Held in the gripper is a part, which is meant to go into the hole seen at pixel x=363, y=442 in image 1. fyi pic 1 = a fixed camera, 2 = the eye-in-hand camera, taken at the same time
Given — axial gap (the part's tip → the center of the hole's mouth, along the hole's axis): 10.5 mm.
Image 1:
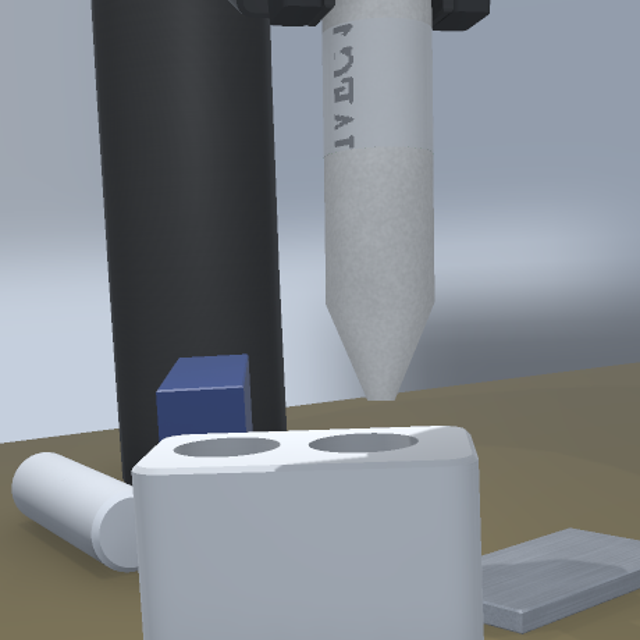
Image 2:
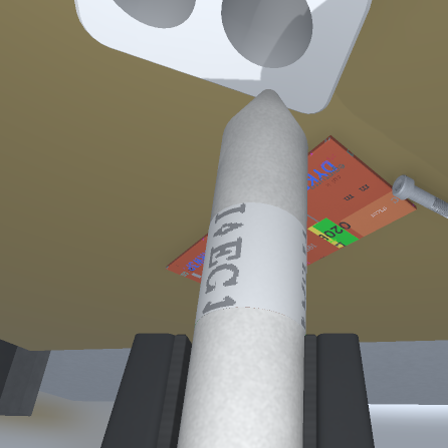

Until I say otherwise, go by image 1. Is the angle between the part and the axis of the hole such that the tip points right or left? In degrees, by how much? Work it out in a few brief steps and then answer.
Tip at [381, 400]
50 mm back along its center line: [378, 148]
If it were straight, that would be at [370, 145]
The difference has a component of 7.6 px right
At about 5.17 px/mm, that's 7.6 / 5.17 = 1.5 mm
Its back end leans asin(1.5 / 50) = 2° that way, so its tip points left
Answer: 2° left
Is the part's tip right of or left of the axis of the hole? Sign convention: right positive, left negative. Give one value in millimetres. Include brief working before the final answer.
Tip at [381, 400], hole at [363, 442]
Gap along the axis ≈ 10.5 mm
Pushed straight in, it lands at [383, 452]
Its miss has a component of 19.6 px right
Scale that way ≈ 4.91 px/mm
Offset = 19.6 / 4.91 = 4.0 mm
Answer: 4.0
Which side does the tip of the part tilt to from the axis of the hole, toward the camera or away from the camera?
Toward
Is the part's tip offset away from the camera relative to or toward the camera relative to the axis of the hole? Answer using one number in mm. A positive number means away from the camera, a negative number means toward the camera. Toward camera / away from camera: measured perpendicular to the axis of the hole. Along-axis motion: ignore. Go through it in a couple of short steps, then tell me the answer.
Image 1: tip at [381, 400], hole at [363, 442]
Image 2: tip at [269, 98], hole at [267, 24]
Let g be the gap along the axis, d the offset away from image 1's camera, and s the offset to the right in image 1
s ≈ 4.0 mm
In image 1 it looks 8.3 mm out along the axis: 0.98 g + 0.18 d = 8.3
In image 2 it looks 15.7 mm out along the axis: 0.55 g - 0.83 d + 0.03 s = 15.7
Solving: g = 10.6 mm, d = -11.7 mm
Answer: -11.7
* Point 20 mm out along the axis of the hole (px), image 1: [359, 348]
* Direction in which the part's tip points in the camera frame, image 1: [0.02, 1.00, 0.03]
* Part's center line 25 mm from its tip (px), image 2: [264, 163]
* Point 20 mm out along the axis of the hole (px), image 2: [258, 81]
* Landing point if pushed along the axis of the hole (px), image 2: [273, 71]
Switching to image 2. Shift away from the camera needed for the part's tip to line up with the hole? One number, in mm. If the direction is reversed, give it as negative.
-12.0
